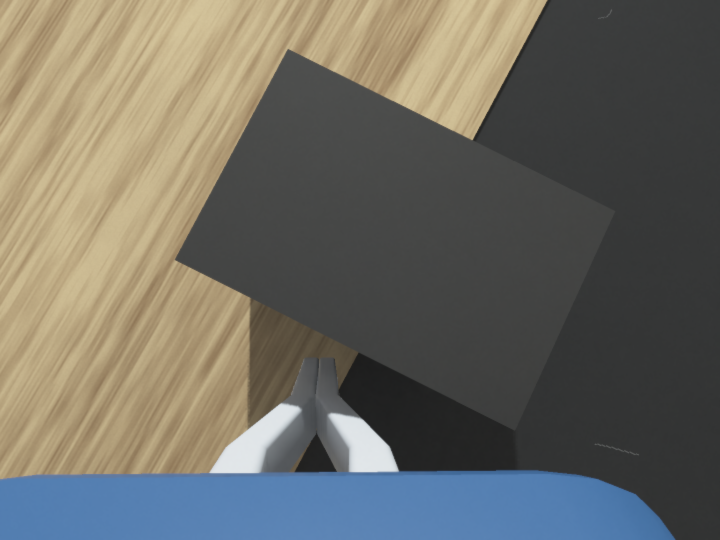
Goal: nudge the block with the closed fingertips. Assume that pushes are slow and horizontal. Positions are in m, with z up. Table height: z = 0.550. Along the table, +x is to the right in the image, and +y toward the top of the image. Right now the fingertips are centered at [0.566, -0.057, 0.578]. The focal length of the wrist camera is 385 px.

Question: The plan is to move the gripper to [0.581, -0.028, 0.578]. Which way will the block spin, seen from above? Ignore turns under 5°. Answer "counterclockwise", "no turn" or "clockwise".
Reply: no turn

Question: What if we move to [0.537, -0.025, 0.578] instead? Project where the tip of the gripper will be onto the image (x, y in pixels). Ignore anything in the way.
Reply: [230, 280]

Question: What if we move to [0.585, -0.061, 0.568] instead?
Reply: [375, 383]
